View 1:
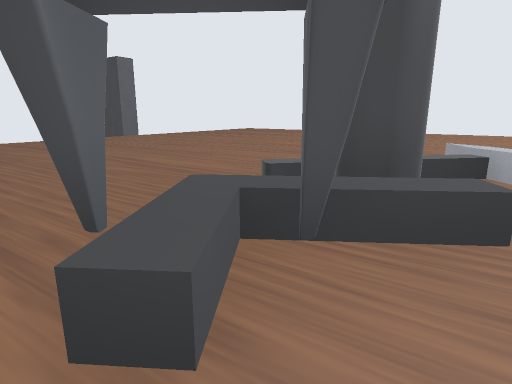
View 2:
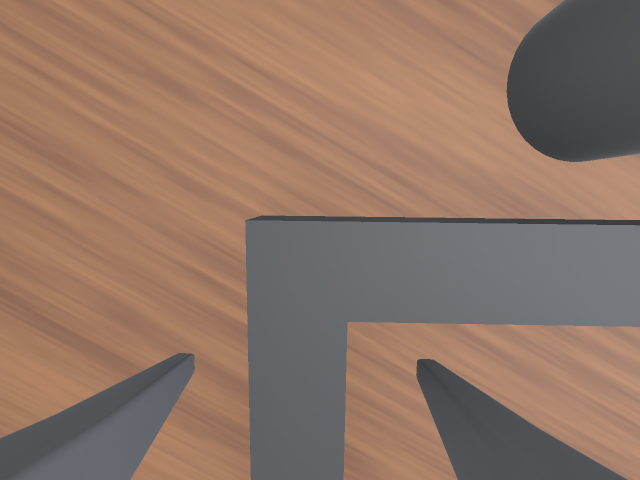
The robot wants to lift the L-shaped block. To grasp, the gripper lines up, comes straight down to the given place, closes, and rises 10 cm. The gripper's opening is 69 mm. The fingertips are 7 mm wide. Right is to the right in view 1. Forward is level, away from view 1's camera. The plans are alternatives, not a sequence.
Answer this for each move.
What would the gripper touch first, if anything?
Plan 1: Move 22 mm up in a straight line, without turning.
Nothing
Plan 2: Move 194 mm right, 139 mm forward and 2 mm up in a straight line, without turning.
The L-shaped block
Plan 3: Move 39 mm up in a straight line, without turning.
Nothing
